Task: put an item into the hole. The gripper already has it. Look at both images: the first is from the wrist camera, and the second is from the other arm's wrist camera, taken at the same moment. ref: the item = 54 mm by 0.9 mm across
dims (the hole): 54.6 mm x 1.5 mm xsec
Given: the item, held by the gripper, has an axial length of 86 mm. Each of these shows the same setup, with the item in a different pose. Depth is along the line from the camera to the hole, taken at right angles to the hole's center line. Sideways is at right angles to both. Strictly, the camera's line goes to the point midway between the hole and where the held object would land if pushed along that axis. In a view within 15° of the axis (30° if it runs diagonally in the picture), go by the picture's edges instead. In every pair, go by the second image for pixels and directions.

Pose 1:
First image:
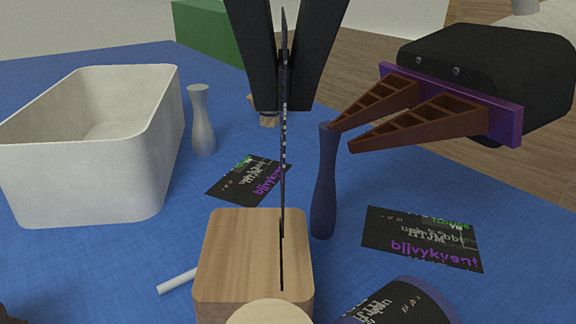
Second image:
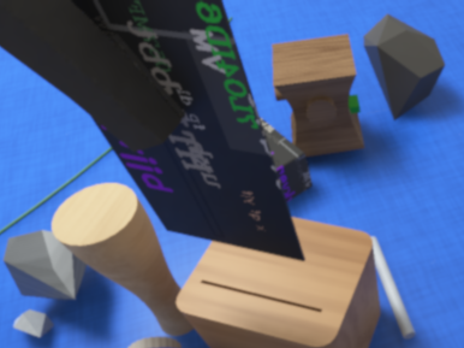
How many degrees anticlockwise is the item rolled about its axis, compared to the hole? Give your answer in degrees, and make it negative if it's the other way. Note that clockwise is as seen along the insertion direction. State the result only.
0
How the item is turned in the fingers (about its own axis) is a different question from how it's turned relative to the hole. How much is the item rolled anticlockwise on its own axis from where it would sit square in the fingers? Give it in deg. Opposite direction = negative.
0
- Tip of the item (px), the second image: (234, 245)

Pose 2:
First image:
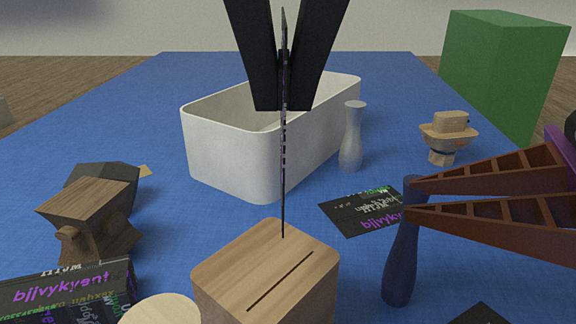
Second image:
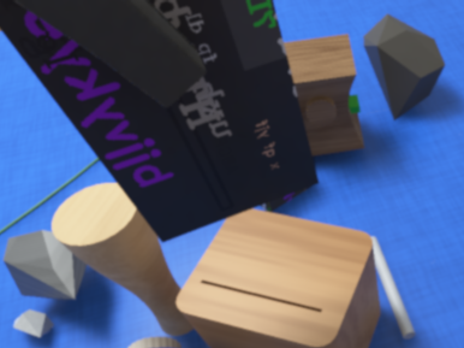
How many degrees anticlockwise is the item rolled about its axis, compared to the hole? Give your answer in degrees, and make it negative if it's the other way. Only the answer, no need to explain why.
42
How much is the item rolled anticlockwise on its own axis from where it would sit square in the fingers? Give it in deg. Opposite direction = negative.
0
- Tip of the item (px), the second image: (242, 211)

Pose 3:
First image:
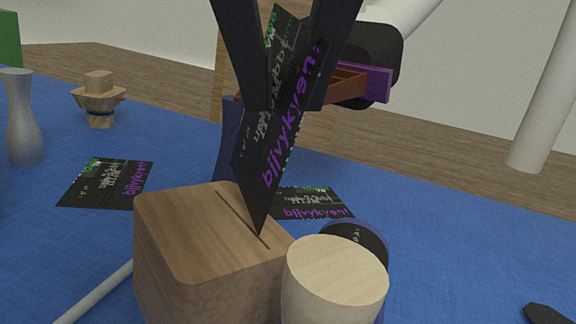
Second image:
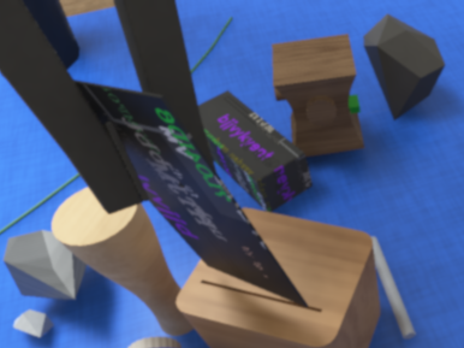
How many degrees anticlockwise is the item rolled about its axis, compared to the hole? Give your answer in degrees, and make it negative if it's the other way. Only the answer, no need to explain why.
-13
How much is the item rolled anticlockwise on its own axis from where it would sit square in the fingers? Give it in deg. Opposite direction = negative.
20
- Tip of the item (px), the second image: (254, 284)

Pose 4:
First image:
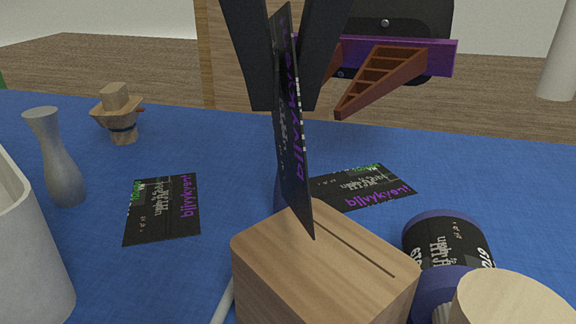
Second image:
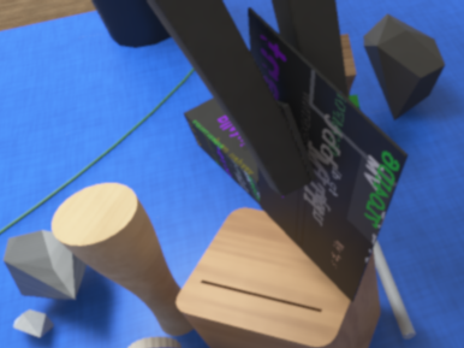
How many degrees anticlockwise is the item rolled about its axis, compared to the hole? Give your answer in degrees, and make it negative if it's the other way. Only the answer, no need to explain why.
-27
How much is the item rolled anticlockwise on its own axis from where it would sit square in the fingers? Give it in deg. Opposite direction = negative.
12
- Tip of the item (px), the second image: (305, 253)
